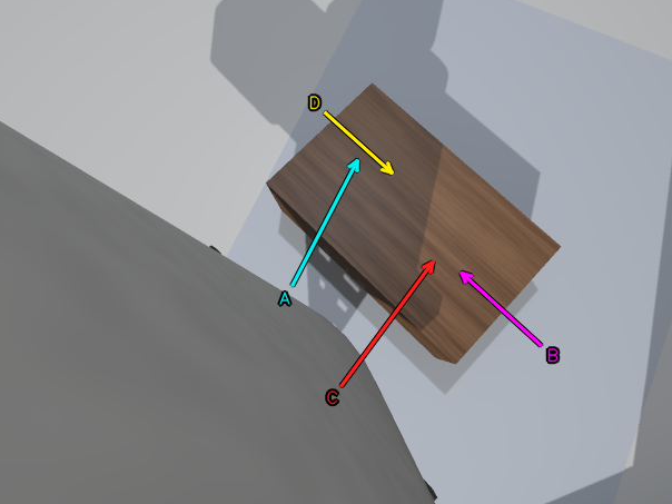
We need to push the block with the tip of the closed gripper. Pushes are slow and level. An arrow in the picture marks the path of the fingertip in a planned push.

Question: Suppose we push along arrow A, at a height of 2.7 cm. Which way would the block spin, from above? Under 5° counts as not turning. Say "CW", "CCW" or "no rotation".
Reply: CW
